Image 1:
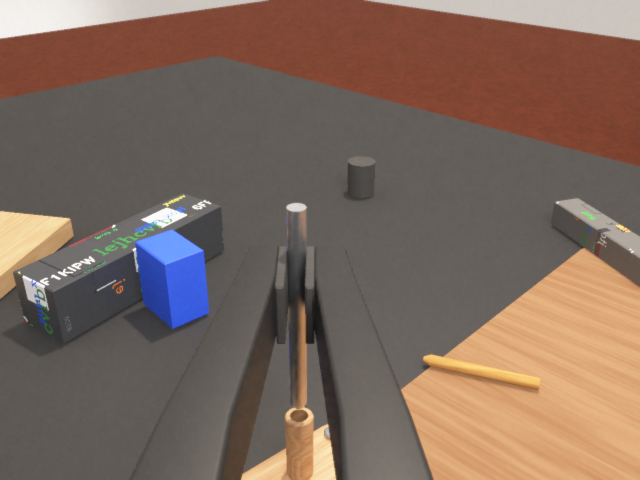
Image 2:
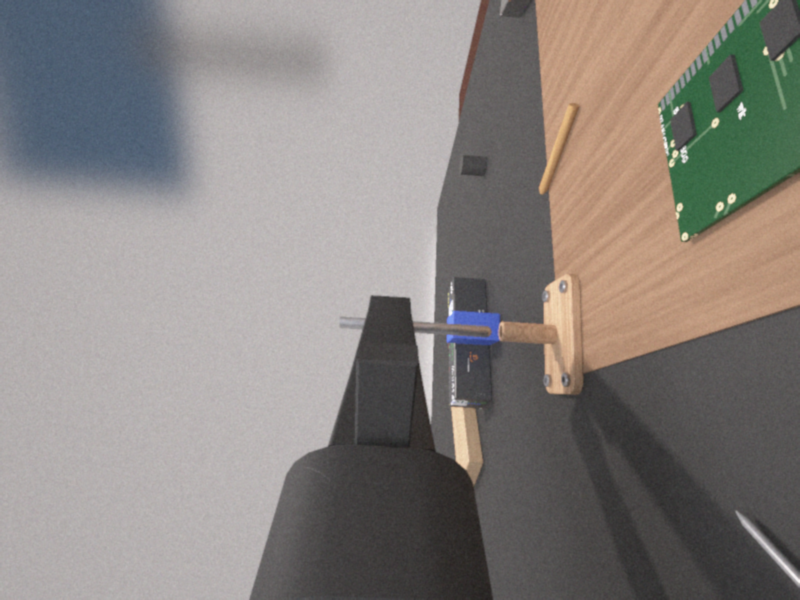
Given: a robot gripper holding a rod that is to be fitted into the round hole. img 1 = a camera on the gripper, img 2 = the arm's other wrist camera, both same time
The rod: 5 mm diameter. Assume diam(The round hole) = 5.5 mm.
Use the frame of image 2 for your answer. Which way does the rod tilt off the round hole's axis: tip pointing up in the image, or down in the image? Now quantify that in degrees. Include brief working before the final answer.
Tip at [491, 332]
50 mm back along its center line: [376, 324]
If it were straight, that would be at [376, 325]
The difference has a component of 0.5 px up in the image
At about 2.33 px/mm, that's 0.5 / 2.33 = 0.2 mm
Its rear end leans asin(0.2 / 50) = 0° that way
So: 0°
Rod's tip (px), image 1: [298, 406]
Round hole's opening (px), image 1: [299, 415]
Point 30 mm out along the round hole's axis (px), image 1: [297, 334]
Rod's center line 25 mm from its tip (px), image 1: [297, 338]
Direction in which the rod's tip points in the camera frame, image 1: [-0.01, 0.88, 0.47]
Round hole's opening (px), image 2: [500, 331]
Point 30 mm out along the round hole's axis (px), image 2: [432, 327]
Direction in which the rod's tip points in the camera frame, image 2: [1.00, 0.07, 0.03]
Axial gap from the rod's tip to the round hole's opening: 4.3 mm
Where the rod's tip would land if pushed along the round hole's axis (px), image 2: [501, 332]
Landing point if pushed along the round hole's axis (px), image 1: [298, 417]
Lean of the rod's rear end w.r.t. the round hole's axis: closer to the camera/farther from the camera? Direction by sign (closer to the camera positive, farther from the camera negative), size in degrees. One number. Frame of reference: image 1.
0
